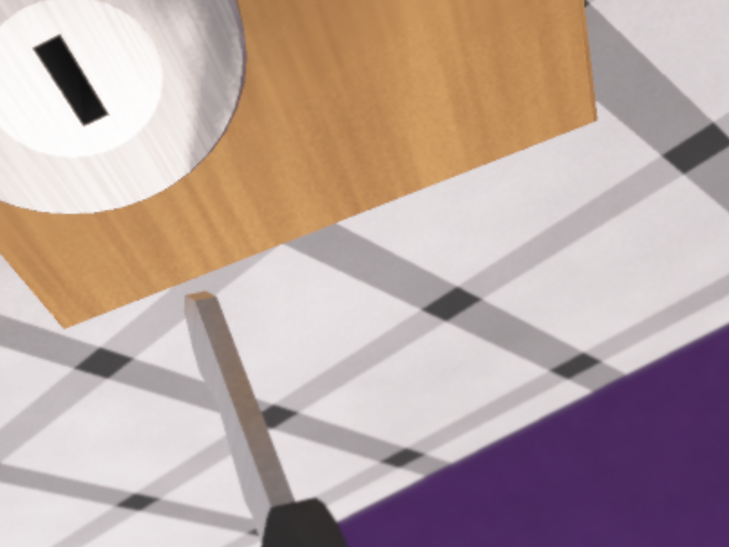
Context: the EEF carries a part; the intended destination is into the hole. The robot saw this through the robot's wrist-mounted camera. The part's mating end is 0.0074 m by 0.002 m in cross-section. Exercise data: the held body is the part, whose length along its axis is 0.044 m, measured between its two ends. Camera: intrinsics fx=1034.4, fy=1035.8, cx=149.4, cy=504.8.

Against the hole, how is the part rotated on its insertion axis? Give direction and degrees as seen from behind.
Clockwise 25°
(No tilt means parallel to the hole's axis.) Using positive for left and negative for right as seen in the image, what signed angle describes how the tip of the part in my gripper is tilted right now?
10°
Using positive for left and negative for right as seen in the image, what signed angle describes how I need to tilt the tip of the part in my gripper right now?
-10°
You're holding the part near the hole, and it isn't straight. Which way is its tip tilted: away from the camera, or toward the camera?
toward
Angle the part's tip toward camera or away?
away
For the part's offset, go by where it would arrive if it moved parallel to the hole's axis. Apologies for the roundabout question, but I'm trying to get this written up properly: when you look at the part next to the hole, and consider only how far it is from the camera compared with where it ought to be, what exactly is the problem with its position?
It's too far from the camera
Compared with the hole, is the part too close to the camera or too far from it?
Too far
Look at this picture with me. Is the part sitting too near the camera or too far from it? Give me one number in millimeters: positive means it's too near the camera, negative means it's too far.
-22.6 mm
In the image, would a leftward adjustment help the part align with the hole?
Yes
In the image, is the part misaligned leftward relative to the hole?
No
